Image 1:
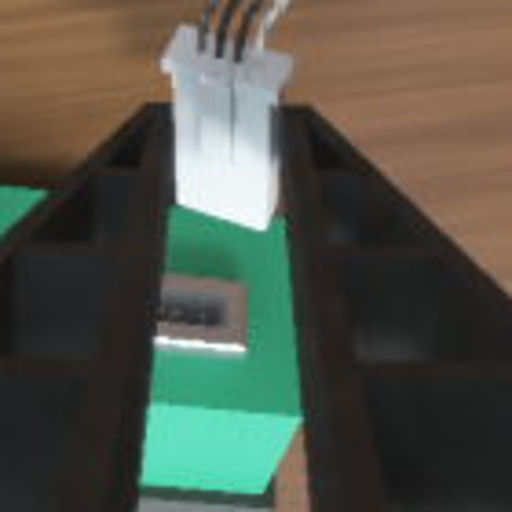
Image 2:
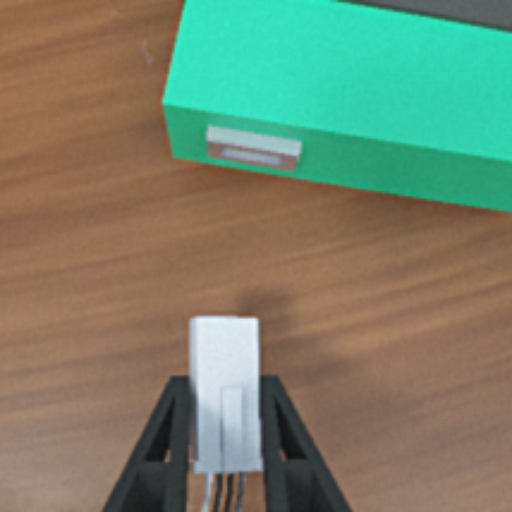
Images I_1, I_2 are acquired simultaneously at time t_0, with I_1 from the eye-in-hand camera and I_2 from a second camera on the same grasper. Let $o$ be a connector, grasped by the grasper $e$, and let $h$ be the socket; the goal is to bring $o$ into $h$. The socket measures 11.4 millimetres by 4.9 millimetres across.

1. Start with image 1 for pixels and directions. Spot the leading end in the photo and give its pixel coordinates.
(226, 203)
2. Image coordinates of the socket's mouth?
(184, 307)
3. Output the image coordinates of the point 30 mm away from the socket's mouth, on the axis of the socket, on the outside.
(226, 182)
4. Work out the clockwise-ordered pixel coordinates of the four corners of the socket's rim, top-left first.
(144, 287), (226, 296), (226, 328), (142, 320)
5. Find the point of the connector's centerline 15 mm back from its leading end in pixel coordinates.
(227, 125)
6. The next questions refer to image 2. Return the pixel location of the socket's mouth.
(251, 156)
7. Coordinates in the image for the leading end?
(223, 318)
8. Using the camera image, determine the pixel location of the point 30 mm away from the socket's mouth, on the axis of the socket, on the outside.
(223, 315)
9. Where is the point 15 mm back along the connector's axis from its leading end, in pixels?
(224, 404)
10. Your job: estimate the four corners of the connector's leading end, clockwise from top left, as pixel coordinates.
(188, 318), (197, 316), (258, 317), (248, 320)
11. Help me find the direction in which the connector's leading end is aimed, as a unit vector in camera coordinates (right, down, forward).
[-0.02, -0.93, 0.38]
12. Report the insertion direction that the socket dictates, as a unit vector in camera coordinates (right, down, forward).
[0.17, -0.91, 0.37]
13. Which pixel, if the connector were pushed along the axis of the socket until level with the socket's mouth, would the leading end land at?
(253, 150)
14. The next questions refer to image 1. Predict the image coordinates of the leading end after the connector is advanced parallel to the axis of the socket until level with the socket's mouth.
(183, 332)
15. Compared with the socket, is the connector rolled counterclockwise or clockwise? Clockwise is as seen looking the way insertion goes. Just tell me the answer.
Clockwise
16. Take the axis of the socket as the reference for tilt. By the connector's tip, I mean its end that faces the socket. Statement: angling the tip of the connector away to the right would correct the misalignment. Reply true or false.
false
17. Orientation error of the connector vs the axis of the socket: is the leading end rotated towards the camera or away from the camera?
Away
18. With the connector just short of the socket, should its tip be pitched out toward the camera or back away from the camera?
Out toward the camera
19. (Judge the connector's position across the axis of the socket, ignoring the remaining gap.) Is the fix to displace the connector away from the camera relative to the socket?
Yes
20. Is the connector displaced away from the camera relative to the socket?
No
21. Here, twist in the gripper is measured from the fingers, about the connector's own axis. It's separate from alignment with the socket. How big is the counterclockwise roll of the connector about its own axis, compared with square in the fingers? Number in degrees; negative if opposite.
-21
